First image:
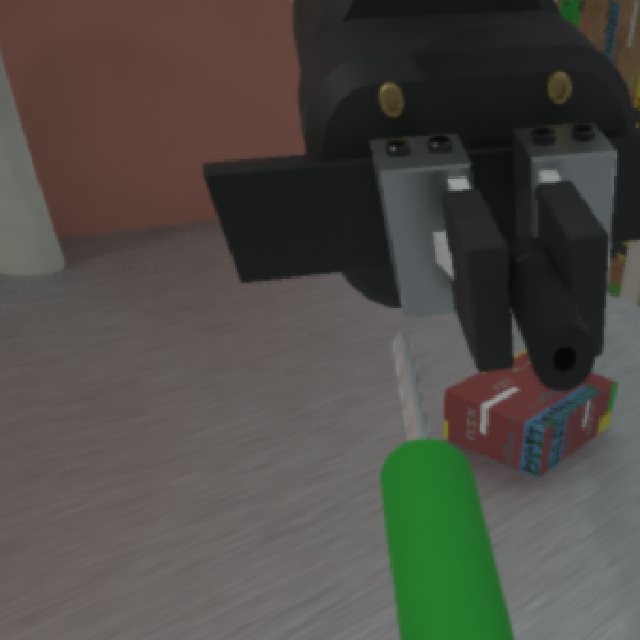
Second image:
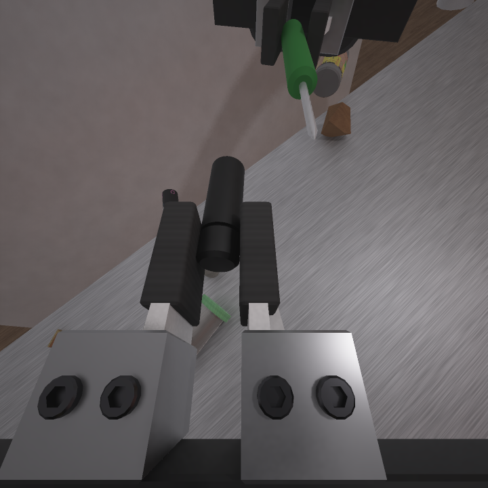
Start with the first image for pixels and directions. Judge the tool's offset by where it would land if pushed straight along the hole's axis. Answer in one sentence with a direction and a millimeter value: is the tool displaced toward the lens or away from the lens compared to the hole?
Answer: It is displaced 14.2 mm toward the lens.
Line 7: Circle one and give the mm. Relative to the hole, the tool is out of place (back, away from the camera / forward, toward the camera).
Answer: Forward, toward the camera, 14.2 mm
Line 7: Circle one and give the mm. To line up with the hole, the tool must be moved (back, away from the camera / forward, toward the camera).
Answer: Back, away from the camera, 14.2 mm
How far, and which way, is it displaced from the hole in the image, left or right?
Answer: 23.0 mm left
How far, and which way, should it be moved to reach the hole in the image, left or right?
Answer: 23.0 mm right
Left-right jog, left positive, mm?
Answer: -23.0 mm
